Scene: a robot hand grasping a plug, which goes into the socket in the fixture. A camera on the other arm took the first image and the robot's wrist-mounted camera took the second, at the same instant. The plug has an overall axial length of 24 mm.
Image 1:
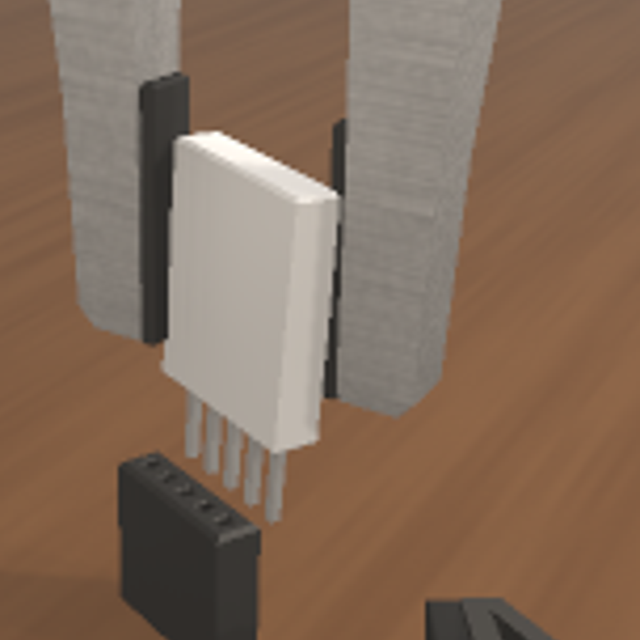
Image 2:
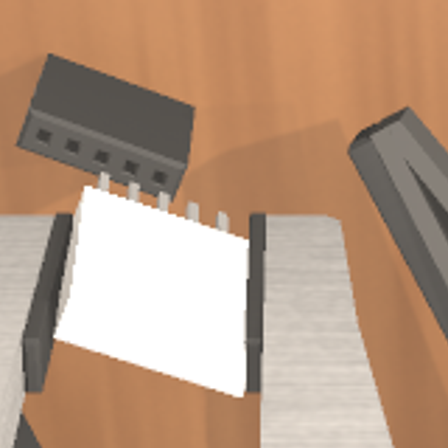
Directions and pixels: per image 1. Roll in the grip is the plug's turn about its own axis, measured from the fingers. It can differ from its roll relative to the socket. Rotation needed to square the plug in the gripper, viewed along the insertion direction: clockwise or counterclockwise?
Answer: Counterclockwise
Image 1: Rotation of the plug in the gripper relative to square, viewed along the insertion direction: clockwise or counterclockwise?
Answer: Clockwise
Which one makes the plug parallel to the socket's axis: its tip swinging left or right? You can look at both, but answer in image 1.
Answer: Right
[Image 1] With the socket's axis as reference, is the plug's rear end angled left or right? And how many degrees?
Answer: Right, 3 deg
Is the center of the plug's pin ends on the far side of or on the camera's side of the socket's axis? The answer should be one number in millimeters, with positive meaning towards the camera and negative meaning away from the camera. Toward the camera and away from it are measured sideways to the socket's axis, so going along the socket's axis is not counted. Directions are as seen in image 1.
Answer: 4.7
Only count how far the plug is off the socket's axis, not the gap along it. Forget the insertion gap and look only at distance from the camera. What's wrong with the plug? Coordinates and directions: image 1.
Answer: Too close to the camera.
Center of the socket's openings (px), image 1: (186, 491)
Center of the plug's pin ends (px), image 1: (230, 486)
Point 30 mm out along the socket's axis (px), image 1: (188, 94)
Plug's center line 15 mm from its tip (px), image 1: (245, 291)
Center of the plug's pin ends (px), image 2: (162, 197)
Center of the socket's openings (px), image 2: (101, 157)
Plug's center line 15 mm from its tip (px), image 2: (159, 285)
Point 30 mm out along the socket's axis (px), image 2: (56, 352)
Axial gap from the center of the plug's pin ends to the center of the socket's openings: 3.0 mm
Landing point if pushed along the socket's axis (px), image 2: (165, 180)
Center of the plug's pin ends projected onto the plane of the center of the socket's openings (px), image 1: (229, 523)
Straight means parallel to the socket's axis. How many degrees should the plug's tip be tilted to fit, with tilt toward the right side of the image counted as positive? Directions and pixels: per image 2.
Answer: 3°
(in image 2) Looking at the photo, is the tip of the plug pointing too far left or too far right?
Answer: It's pointing too far left.
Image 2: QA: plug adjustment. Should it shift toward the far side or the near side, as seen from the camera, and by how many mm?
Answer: Near side, 1.0 mm
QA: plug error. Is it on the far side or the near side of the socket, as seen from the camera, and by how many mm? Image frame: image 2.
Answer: Far side, 1.0 mm
